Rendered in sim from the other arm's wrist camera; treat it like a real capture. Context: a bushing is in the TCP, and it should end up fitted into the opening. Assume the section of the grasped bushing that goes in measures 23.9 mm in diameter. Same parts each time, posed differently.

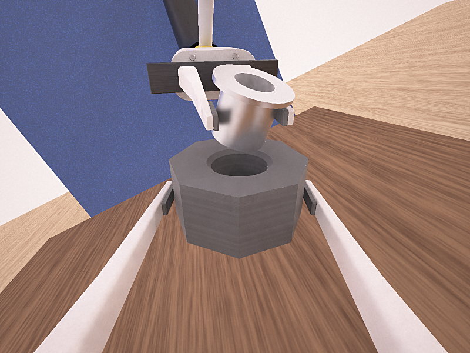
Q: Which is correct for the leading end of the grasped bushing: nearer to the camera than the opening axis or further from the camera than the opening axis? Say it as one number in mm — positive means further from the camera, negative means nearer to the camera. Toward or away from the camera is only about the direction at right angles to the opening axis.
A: 5.4

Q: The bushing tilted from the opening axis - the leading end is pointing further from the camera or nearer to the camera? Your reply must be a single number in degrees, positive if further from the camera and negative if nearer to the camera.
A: 12
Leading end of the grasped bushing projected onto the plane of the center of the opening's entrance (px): (238, 155)
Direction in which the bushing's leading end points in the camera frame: [-0.25, 0.73, 0.64]
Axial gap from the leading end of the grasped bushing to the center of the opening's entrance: 9.8 mm

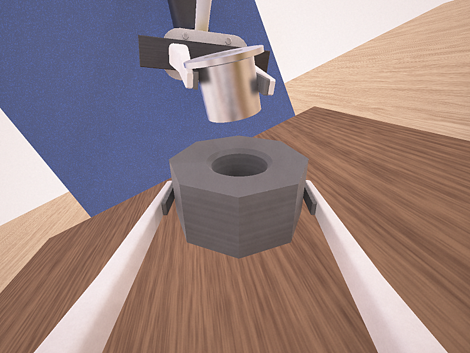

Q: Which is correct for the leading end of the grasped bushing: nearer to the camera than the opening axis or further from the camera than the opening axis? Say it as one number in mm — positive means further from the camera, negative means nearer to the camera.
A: 11.3

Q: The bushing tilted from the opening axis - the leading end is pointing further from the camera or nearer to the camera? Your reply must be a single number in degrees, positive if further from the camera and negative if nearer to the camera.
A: 1
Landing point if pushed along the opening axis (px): (234, 150)
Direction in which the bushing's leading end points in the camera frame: [0.19, 0.85, 0.49]
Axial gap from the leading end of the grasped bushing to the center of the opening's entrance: 18.1 mm

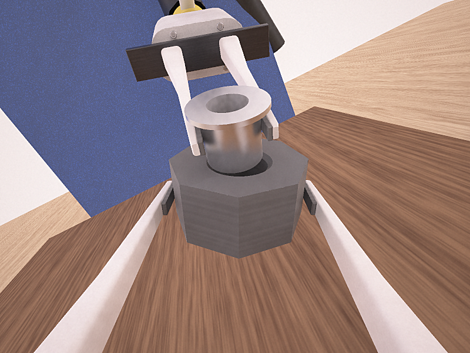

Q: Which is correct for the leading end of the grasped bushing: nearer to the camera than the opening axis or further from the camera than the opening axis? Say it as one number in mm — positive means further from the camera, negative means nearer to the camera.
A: -0.8

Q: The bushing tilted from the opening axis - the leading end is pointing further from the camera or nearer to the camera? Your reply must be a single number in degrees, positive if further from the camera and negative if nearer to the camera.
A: 12
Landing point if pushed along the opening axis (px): (234, 161)
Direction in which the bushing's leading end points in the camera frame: [0.12, 0.75, 0.65]
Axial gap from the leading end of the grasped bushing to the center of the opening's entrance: 2.9 mm

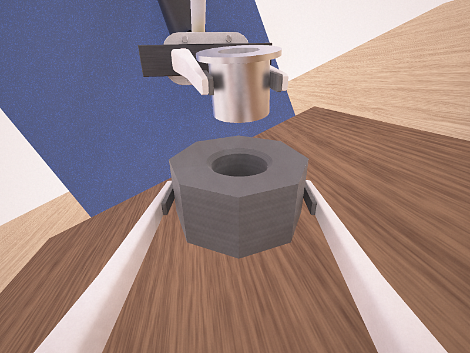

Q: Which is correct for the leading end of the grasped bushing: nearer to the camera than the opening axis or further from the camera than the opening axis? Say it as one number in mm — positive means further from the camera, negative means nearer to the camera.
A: 7.7

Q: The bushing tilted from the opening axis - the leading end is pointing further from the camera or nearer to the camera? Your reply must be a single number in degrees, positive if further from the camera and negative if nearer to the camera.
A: 4
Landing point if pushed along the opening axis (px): (241, 153)
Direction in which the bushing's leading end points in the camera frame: [0.05, 0.84, 0.55]
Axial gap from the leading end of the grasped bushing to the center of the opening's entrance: 19.1 mm

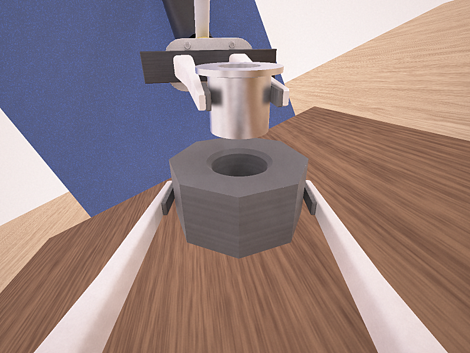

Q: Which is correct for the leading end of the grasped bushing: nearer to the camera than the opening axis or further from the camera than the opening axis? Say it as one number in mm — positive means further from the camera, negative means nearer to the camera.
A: 0.0

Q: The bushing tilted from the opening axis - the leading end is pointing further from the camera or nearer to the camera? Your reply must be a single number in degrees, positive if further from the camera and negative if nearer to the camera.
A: 0
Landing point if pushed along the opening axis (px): (239, 160)
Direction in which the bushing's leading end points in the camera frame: [0.01, 0.88, 0.48]
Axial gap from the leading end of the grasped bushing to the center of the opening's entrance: 14.3 mm

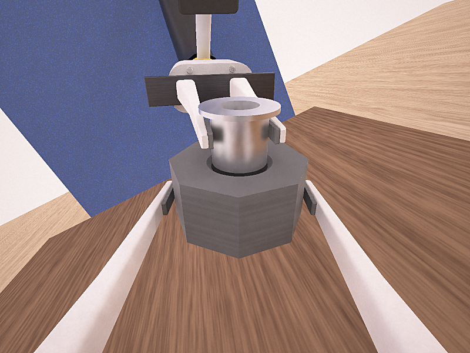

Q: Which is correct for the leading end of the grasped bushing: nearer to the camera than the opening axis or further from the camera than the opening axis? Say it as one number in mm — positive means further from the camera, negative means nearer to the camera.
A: -0.1

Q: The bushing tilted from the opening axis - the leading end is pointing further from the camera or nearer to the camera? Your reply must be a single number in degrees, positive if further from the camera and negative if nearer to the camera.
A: 0
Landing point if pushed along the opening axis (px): (239, 160)
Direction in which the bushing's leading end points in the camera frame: [0.01, 0.88, 0.48]
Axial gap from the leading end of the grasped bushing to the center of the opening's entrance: 0.1 mm

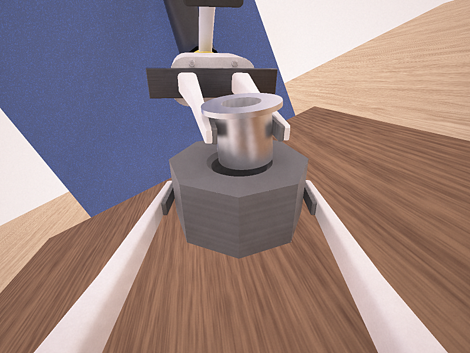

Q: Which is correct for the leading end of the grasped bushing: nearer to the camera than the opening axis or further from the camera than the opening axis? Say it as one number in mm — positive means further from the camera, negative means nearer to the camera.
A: 1.4

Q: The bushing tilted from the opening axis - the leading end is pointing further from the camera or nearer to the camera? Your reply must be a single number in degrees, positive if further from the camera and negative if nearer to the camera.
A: 1
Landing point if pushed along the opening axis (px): (245, 159)
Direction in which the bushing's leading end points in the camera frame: [0.09, 0.87, 0.49]
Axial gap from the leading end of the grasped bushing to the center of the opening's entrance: 1.1 mm

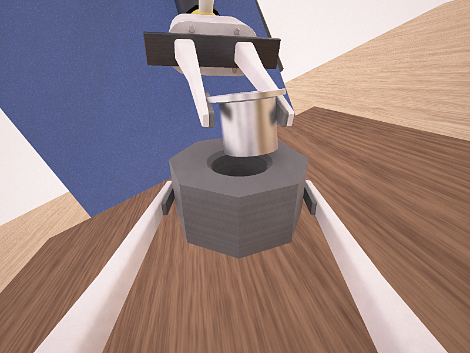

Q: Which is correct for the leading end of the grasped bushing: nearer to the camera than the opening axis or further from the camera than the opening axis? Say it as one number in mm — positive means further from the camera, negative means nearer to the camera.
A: 4.2

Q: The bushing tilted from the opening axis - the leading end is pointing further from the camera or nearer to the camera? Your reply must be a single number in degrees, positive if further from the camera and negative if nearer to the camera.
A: -9
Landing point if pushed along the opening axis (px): (250, 156)
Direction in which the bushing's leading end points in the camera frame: [0.11, 0.94, 0.33]
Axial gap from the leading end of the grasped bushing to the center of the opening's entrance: 3.6 mm
